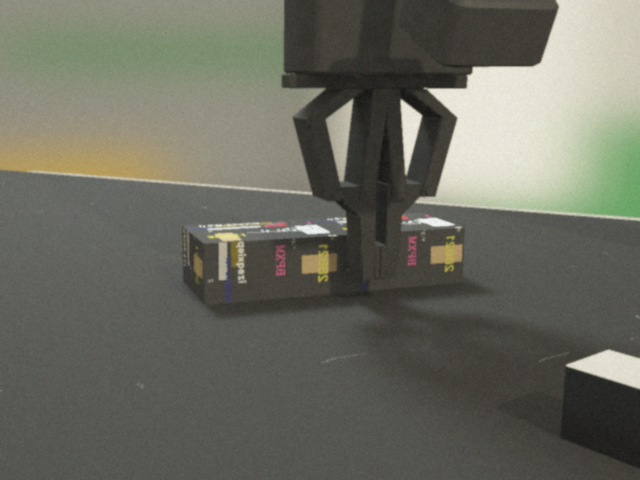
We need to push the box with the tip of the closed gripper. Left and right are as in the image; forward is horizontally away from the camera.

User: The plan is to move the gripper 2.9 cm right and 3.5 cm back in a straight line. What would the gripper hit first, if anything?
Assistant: Nothing
